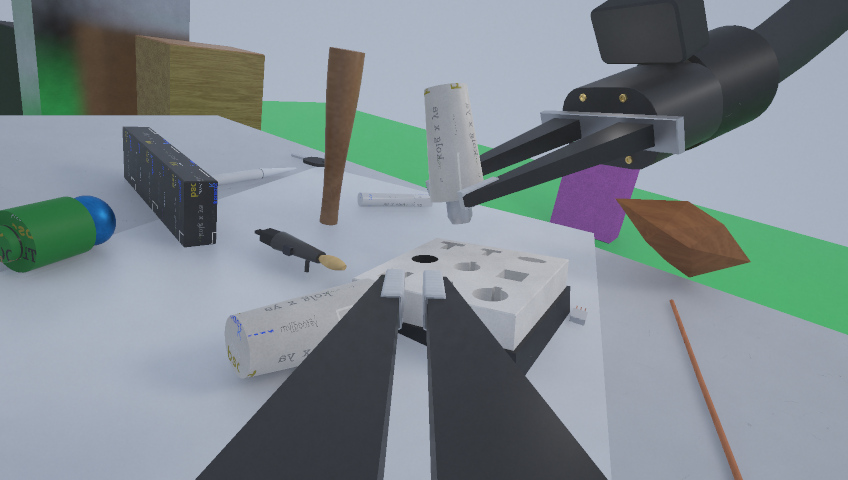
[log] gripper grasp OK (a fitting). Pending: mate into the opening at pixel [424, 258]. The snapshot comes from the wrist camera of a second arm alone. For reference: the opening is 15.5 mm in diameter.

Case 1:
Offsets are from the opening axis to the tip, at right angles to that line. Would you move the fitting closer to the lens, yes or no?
Yes
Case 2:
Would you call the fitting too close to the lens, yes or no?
No
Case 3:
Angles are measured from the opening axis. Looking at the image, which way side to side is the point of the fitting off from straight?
Right
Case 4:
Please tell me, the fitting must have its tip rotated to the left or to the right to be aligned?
To the left.
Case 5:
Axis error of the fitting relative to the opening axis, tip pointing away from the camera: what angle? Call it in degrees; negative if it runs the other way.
-7.6
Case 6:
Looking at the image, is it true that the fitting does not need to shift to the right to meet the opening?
Yes
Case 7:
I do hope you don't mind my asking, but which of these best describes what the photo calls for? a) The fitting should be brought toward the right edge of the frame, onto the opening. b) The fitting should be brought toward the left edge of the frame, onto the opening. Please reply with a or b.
b
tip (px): [461, 222]
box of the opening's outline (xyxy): [411, 254, 438, 263]
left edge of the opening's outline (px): [411, 258]
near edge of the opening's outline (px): [424, 263]
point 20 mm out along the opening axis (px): [425, 225]
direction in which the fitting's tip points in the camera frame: [0.12, 0.98, 0.13]
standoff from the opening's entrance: 20 mm
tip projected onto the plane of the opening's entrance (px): [459, 256]
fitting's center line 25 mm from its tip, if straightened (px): [462, 179]
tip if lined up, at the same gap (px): [425, 224]
